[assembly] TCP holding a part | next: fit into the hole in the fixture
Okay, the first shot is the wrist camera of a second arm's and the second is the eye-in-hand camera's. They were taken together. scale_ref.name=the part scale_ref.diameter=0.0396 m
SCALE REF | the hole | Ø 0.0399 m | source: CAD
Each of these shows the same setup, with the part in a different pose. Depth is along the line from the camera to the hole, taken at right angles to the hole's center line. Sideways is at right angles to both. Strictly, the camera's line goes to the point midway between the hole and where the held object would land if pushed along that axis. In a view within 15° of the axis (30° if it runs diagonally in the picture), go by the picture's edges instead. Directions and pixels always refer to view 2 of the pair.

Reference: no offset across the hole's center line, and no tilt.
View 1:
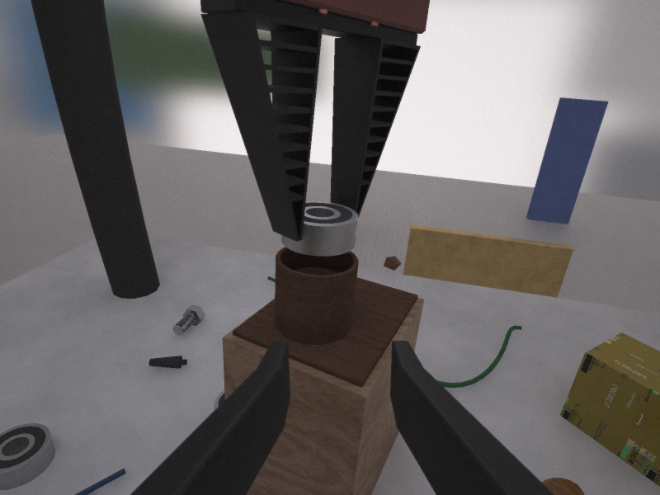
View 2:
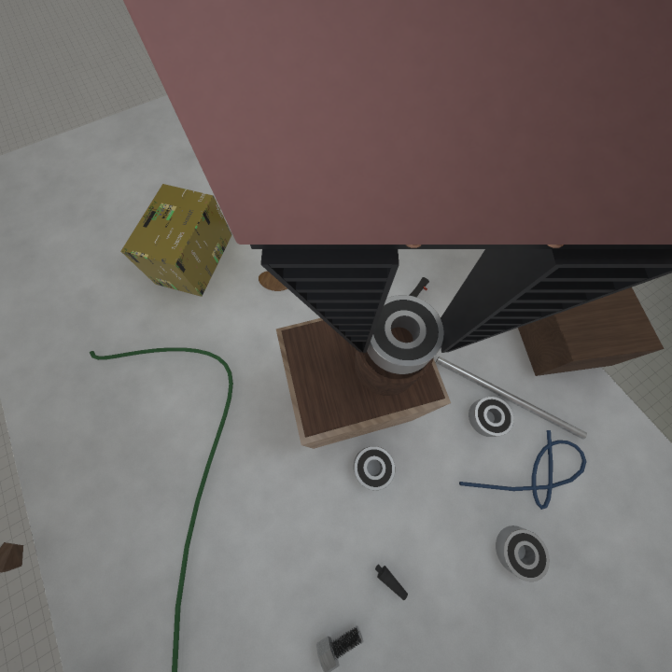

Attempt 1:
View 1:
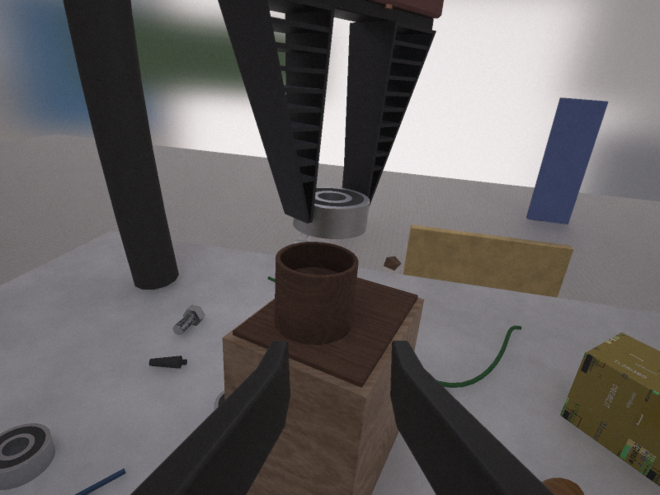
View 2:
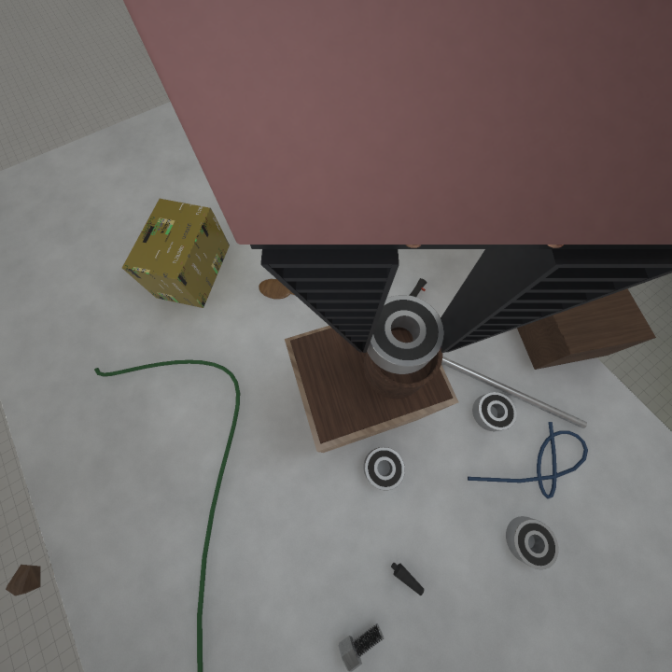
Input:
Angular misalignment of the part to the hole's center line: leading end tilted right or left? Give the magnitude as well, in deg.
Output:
0°
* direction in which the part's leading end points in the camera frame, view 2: [0.00, 0.35, 0.94]
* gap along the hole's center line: 17.6 mm
